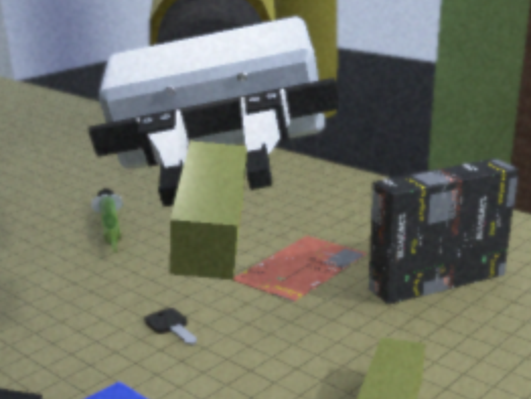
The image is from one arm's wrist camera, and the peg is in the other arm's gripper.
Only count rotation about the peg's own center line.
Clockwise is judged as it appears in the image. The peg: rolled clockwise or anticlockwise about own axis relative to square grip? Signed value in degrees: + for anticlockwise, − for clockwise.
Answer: -15
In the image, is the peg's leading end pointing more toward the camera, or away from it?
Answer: toward
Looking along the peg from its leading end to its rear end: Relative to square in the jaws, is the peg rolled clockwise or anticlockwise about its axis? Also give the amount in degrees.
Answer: 15 degrees clockwise
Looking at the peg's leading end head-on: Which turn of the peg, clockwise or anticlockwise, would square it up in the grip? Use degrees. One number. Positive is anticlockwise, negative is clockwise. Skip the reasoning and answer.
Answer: 15
